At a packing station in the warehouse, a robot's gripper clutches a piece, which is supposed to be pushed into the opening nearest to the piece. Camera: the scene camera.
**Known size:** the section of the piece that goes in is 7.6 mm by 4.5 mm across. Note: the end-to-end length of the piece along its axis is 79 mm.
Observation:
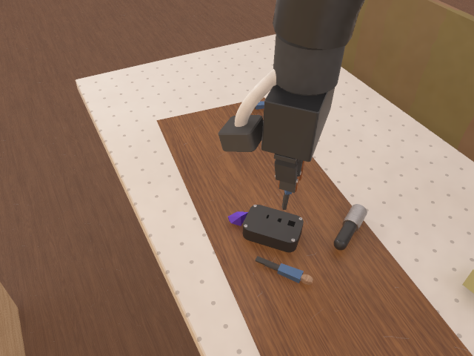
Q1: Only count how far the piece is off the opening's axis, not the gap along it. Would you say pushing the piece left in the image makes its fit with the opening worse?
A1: No
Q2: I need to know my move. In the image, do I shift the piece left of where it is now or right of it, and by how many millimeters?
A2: Left of it, 3.7 mm
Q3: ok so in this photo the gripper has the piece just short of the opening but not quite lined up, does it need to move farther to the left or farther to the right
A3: farther to the left
